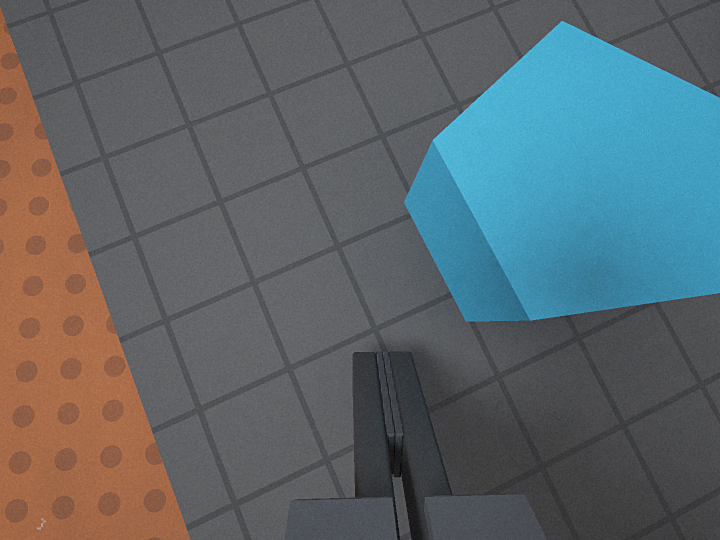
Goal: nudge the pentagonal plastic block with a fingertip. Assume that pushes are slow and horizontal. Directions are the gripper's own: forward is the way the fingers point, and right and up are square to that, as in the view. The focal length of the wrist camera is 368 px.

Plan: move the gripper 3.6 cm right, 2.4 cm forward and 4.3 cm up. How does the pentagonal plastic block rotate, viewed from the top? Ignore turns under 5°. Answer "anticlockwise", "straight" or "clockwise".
clockwise
